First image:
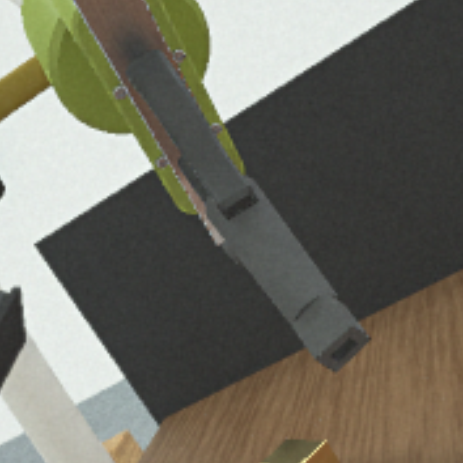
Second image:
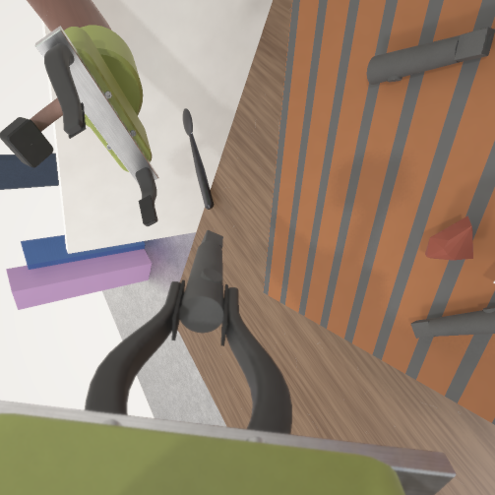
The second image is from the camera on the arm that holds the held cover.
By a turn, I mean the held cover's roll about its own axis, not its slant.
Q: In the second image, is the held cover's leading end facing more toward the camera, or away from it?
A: away

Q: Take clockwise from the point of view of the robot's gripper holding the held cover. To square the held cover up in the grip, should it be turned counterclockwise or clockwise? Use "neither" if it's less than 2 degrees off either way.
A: counterclockwise

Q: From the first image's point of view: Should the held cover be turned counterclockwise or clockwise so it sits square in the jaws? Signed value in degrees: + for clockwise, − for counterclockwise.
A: 18.1

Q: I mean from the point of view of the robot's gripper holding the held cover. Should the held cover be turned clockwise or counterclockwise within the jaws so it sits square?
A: counterclockwise
